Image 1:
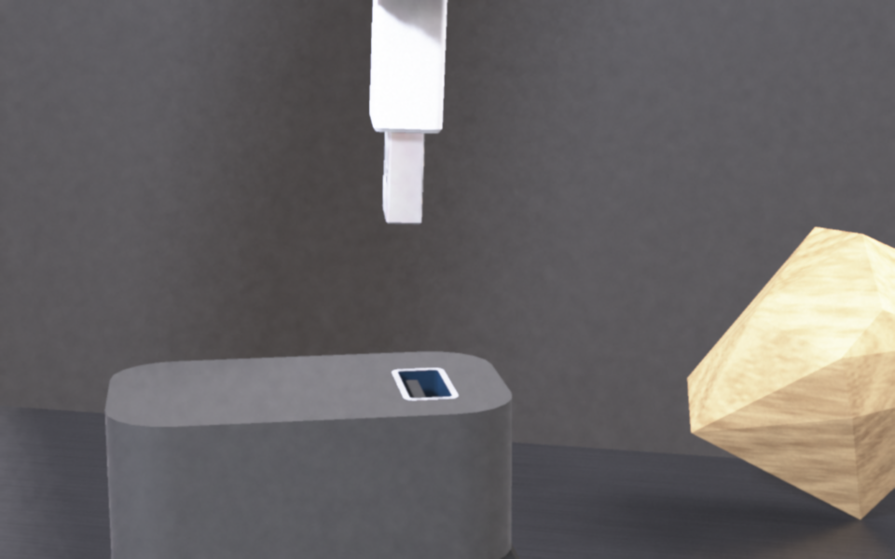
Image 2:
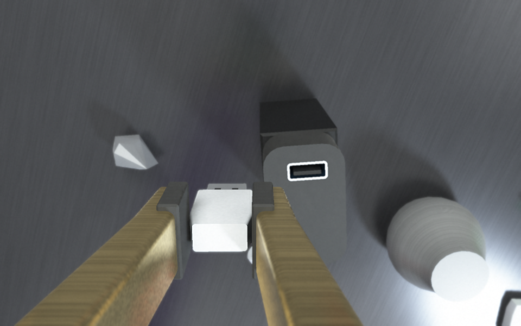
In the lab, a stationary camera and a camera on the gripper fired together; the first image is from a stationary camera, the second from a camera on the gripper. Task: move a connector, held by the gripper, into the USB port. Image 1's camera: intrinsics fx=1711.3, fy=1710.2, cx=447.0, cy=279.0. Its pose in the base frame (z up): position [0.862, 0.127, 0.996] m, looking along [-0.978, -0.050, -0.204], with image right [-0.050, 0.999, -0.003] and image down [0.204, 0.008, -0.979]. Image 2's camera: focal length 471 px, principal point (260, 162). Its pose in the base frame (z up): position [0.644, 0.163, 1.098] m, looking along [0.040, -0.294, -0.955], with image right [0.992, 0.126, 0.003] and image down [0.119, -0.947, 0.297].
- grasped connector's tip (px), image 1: (401, 215)
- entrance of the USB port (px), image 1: (424, 383)
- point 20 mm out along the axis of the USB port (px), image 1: (423, 216)
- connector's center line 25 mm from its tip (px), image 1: (408, 24)
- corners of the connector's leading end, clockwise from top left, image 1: (382, 207), (416, 208), (421, 224), (386, 223)
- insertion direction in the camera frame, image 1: [0.00, 0.98, 0.20]
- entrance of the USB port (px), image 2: (307, 171)
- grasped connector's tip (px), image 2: (227, 190)
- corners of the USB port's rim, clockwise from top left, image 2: (289, 165), (325, 162), (325, 176), (289, 179)
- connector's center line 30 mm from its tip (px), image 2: (221, 227)
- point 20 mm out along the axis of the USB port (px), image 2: (313, 191)
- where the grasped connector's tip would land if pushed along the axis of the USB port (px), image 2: (230, 174)
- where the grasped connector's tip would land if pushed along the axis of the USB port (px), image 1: (402, 331)
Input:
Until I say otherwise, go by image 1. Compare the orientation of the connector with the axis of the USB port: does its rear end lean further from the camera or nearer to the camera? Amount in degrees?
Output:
nearer, 1°
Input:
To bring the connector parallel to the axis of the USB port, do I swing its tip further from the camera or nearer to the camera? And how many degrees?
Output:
nearer, 1°
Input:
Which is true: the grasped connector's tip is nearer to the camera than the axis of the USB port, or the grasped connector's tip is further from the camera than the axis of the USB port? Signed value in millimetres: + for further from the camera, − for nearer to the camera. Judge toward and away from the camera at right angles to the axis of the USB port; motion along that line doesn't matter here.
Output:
26.7
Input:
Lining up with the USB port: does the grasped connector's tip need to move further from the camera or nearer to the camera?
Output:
nearer
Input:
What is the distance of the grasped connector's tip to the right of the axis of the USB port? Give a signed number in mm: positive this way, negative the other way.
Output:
-2.7
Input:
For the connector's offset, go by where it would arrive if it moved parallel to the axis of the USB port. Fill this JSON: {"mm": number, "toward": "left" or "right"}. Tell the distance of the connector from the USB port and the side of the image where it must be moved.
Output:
{"mm": 2.7, "toward": "right"}
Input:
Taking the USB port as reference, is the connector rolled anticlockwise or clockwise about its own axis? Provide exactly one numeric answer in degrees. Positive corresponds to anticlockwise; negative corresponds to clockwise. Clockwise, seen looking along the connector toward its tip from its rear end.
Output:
-4
